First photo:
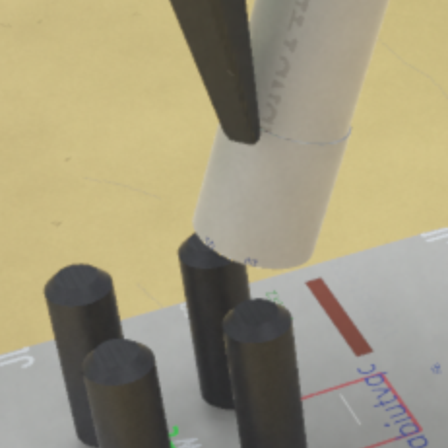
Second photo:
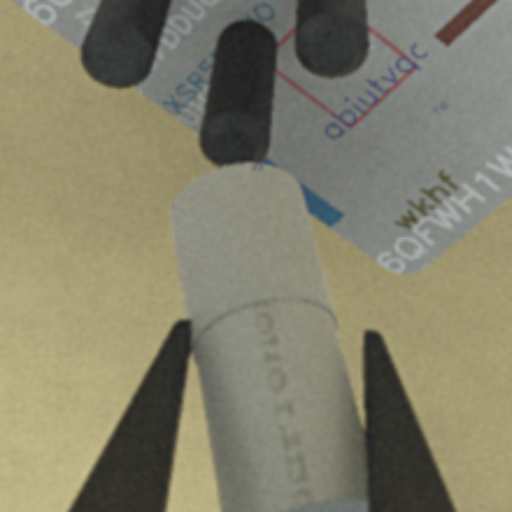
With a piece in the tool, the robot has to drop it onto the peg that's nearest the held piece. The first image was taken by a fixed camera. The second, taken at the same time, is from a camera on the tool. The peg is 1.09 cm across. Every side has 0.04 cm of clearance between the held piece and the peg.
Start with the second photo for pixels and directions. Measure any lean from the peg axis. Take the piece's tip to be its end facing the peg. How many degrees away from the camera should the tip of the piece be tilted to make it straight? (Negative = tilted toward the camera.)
14°

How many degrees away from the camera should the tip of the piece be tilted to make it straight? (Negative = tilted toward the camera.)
14°

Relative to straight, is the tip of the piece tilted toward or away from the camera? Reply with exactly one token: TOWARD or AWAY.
TOWARD

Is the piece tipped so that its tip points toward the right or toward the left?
Its tip points toward the left.

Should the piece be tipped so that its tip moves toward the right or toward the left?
Its tip should move toward the right.

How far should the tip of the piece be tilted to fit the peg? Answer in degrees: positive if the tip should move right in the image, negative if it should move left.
+16°

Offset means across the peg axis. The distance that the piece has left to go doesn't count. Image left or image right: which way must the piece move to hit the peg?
Image left

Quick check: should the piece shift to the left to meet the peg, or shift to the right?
It should shift to the left.

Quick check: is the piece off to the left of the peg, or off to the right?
It's off to the right.
